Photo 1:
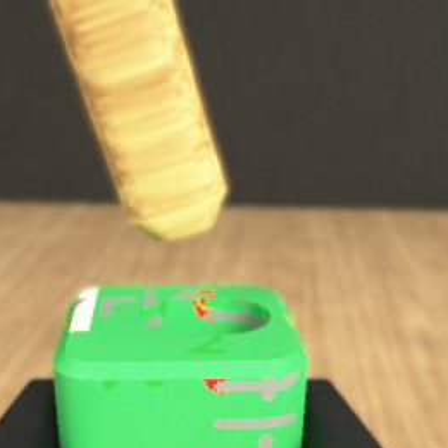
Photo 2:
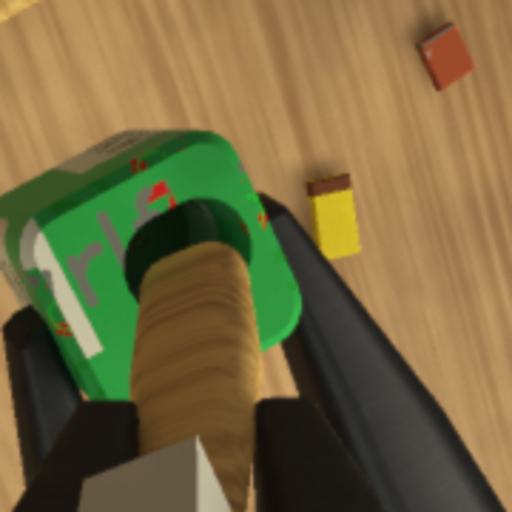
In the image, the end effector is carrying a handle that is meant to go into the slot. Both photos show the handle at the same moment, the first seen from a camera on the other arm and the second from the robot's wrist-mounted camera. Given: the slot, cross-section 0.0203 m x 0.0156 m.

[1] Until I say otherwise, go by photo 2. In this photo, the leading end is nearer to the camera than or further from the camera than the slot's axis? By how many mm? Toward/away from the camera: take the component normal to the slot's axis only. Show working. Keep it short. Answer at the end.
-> Photo 2: leading end at (194,278), slot at (188,258)
Photo 1: leading end at (185,230), slot at (205,315)
Let g be the gap along the axis, d the offset away from photo 2's camera, and s the offset downward in photo 2
s ≈ 2.4 mm
In photo 2 it looks 1.7 mm out along the axis: 0.28 g + 0.96 d - 0.02 s = 1.7
In photo 1 it looks 12.3 mm out along the axis: 0.93 g - 0.25 d - 0.26 s = 12.3
Solving: g = 13.3 mm, d = -2.1 mm
So: nearer, 2.1 mm
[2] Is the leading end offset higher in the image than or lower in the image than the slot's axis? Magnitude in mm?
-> lower, 2.4 mm
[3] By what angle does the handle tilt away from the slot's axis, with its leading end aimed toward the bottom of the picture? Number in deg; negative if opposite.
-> -13
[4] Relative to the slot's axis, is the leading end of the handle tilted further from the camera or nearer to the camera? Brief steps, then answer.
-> Leading end at (194,278)
50 mm back along its center line: (196,403)
If it were straight, that would be at (326,330)
The difference has a component of 88.0 px nearer to the camera
At about 9.06 px/mm, that's 88.0 / 9.06 = 9.7 mm
Its rear end leans asin(9.7 / 50) = 11° that way, so its leading end points further from the camera
So: further
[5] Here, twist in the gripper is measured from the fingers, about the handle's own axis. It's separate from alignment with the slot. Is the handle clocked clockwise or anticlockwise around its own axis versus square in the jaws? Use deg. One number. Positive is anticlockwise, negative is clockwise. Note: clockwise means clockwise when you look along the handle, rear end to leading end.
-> 22
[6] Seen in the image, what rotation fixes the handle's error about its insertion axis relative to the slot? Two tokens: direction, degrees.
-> anticlockwise 2
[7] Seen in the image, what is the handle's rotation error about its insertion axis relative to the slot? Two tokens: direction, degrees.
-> clockwise 2
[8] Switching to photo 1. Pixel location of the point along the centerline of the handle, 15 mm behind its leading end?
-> (151,128)
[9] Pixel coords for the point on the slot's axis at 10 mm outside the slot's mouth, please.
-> (206,252)
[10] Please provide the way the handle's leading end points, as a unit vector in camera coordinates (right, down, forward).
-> [0.30, 0.83, 0.47]
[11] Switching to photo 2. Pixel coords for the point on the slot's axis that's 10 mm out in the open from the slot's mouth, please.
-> (207,264)
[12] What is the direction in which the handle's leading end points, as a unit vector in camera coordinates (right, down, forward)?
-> [-0.01, -0.40, 0.91]
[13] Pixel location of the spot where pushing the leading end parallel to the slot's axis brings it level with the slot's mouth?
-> (170,268)
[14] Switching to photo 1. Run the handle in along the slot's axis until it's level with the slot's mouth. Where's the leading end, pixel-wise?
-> (185,315)
